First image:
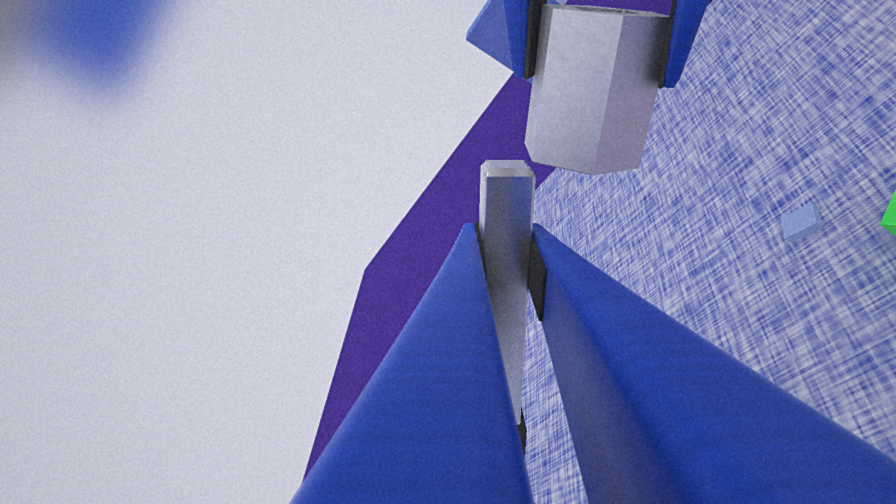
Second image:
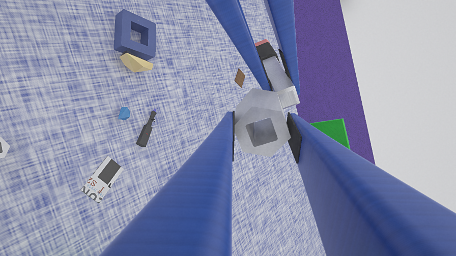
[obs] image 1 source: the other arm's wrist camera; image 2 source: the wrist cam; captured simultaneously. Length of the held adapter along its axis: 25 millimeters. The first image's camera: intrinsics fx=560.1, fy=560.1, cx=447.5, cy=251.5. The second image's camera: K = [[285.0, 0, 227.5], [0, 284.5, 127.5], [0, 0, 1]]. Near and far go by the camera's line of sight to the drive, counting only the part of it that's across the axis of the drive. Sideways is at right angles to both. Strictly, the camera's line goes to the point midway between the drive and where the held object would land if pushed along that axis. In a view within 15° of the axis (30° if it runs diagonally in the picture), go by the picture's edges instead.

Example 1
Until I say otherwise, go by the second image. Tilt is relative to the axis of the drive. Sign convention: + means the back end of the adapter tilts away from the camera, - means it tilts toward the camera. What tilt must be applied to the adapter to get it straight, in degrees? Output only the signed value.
+6.5
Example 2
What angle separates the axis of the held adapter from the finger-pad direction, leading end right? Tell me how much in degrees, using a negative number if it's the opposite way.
3.8
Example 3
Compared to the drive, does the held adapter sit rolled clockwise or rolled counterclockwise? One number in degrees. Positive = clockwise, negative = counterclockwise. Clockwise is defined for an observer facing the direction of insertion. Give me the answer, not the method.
0.7
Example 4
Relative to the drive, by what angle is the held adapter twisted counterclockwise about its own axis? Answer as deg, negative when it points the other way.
-0.7
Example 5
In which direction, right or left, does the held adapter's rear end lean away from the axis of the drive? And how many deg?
left, 3.3°
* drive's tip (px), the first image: (507, 163)
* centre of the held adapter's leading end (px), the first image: (579, 156)
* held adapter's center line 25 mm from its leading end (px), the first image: (605, 10)
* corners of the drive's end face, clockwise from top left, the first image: (485, 159), (525, 159), (531, 168), (488, 168)
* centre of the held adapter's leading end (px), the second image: (260, 110)
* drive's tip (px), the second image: (287, 99)
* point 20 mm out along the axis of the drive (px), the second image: (297, 118)
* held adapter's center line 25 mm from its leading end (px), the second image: (261, 132)
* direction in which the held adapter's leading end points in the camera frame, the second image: [0.08, -0.40, 0.91]
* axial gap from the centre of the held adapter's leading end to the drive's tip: 2 mm
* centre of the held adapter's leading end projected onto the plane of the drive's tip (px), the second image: (260, 108)
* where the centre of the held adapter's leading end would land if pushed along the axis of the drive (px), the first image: (578, 164)
